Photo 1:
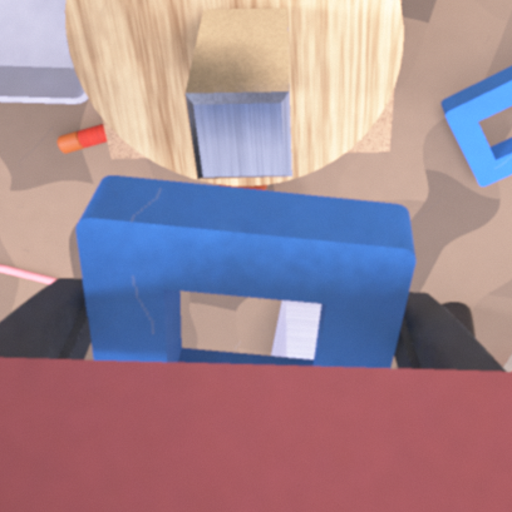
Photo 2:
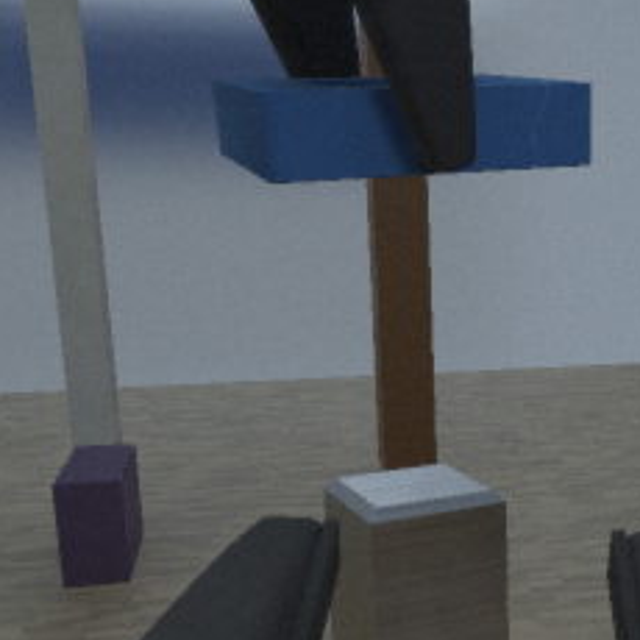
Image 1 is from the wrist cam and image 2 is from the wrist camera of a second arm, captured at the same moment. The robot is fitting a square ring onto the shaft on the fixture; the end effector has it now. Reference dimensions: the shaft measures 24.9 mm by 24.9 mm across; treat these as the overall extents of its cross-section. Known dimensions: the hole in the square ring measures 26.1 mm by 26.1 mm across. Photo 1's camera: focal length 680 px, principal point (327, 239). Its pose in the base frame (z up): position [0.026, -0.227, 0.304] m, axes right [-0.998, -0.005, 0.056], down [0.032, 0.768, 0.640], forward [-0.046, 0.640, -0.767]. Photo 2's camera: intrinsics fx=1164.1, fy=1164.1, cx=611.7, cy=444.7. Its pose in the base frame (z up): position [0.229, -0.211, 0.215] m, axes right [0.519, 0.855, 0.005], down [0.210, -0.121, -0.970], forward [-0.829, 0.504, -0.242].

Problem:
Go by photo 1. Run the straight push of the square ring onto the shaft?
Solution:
Not yet. Tilt the square ring's back end 5° right and 3° to the far side, pivoting on its leading end. Turn it 6° counterclockwise, as seen from its back end. Shift the square ring 4.2 mm left. Then guide it straight on.
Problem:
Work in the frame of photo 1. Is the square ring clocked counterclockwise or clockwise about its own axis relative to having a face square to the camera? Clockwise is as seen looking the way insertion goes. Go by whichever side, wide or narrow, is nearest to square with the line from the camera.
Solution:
counterclockwise
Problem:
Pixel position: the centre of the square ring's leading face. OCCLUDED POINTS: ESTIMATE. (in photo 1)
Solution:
(250, 304)
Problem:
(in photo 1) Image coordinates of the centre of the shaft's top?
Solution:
(240, 141)
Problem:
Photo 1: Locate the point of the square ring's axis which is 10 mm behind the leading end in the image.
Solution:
(244, 342)
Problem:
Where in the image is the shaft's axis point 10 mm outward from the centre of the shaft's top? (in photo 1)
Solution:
(239, 163)
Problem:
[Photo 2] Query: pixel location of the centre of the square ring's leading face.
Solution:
(396, 159)
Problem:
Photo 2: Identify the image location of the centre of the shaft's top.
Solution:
(412, 484)
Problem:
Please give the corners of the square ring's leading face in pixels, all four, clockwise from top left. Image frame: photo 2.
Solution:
(218, 153), (488, 141), (596, 165), (268, 184)
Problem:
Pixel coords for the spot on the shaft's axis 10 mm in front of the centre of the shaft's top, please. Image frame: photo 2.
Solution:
(410, 429)
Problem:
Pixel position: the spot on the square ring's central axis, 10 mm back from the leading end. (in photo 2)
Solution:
(392, 98)
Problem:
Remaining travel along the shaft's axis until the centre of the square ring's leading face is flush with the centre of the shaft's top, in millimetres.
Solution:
56.6 mm
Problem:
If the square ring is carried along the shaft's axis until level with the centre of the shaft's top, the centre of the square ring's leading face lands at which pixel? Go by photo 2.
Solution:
(409, 478)
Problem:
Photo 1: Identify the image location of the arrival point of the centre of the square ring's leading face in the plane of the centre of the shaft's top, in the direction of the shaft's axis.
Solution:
(257, 144)
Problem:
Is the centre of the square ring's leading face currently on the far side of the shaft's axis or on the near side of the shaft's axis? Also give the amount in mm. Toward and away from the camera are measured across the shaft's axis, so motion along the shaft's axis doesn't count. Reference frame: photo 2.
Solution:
4.1 mm to the far side
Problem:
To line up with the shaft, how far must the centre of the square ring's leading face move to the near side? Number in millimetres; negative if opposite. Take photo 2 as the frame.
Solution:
4.1
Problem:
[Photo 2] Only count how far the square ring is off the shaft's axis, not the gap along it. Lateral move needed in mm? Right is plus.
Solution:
0.6 mm
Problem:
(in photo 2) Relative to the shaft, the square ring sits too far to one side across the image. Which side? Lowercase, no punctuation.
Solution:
left
